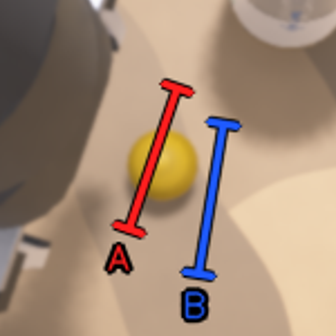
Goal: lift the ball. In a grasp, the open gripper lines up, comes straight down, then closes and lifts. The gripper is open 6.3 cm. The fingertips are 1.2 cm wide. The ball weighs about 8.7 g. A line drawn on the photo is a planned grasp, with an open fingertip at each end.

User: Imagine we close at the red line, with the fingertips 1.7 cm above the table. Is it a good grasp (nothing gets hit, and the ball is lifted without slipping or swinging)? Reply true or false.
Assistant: true
